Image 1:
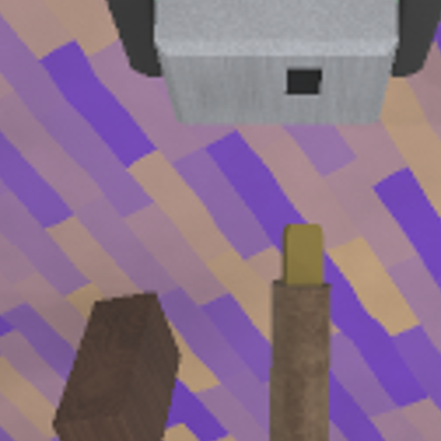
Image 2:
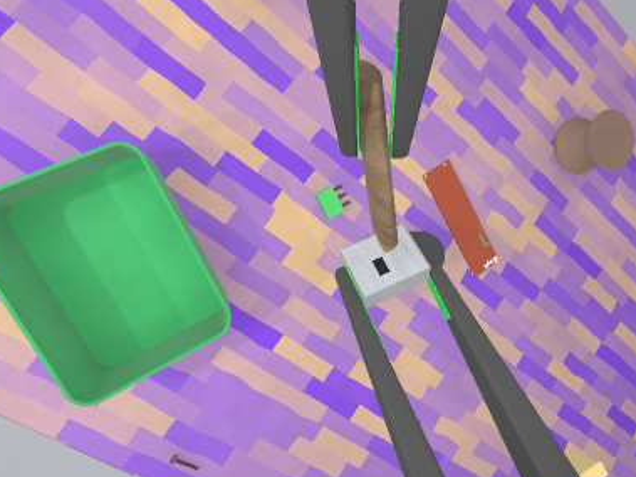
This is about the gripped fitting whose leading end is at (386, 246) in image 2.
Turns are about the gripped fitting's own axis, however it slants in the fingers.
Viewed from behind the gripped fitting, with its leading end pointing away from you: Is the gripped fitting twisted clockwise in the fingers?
no
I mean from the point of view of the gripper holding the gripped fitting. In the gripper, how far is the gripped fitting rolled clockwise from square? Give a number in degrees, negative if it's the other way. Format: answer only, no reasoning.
-21.8
